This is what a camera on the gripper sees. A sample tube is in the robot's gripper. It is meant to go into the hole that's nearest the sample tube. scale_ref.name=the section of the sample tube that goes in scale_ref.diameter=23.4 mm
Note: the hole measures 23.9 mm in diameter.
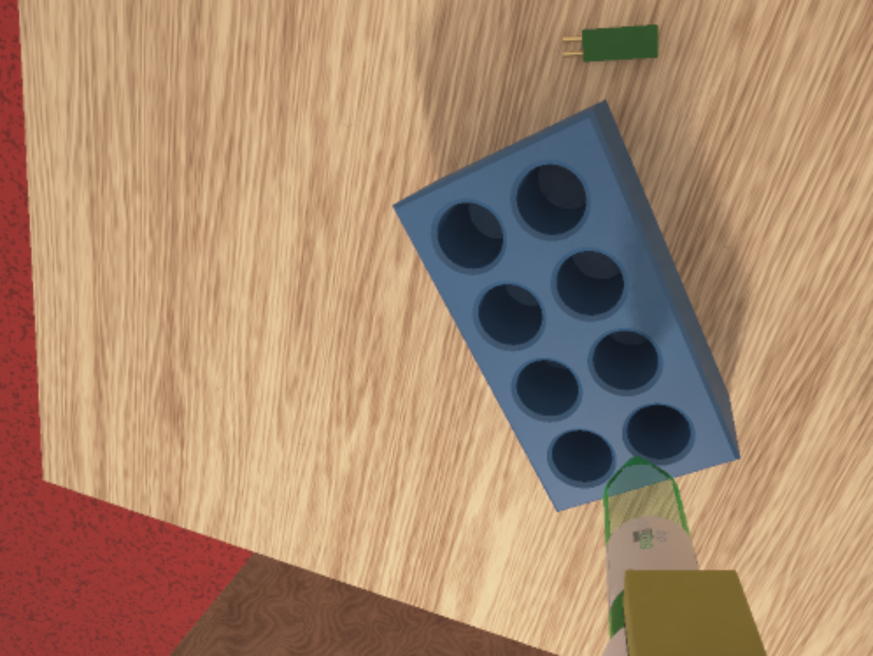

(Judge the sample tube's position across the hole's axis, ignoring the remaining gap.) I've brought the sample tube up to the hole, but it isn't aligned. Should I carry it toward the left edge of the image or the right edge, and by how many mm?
The right edge, 7.2 mm

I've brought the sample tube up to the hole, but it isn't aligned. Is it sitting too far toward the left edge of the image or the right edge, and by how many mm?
The left edge, 7.2 mm

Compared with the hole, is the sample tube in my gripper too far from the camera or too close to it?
It's too close to the camera.

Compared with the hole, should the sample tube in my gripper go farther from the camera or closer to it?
It should go farther from the camera.

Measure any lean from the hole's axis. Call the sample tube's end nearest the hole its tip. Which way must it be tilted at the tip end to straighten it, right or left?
right

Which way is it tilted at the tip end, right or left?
left

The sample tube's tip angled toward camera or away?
away

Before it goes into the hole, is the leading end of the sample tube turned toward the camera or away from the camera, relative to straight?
away
